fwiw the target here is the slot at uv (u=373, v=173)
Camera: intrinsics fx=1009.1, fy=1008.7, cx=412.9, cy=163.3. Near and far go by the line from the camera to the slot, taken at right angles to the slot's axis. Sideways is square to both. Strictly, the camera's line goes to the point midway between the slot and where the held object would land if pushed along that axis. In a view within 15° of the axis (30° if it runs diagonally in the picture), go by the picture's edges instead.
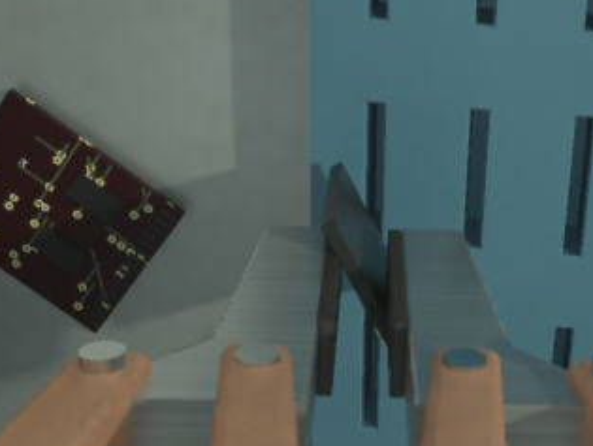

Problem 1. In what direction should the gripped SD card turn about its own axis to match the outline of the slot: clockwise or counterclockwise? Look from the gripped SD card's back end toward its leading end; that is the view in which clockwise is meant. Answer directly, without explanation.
Clockwise
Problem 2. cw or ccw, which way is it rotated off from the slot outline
ccw
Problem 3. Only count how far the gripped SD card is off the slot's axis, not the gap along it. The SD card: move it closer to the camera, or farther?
Closer
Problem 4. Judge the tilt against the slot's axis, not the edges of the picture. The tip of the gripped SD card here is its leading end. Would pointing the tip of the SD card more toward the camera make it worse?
No
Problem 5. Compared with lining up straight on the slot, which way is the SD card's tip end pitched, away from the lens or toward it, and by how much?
Away from the lens, 9°
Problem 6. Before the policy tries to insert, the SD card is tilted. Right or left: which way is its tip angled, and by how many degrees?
Left, 6 degrees
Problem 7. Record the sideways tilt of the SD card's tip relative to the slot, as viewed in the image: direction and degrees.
Left, 6°
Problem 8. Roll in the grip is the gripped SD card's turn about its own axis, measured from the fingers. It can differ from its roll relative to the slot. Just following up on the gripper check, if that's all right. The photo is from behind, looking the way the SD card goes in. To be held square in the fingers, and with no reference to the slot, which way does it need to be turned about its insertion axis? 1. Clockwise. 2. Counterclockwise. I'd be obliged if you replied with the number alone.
1
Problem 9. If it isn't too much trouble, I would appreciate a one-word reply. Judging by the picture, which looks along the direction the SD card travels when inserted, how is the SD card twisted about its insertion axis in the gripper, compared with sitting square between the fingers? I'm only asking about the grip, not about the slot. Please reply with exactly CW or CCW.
CCW
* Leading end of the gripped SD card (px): (368,226)
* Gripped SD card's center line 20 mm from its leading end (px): (367,267)
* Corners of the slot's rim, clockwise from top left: (366,103), (383,104), (380,241), (363,239)
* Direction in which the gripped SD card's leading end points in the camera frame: [-0.04, -0.25, 0.97]
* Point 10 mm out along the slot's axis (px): (364,197)
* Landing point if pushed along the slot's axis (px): (372,215)
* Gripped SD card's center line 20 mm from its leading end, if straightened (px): (347,281)
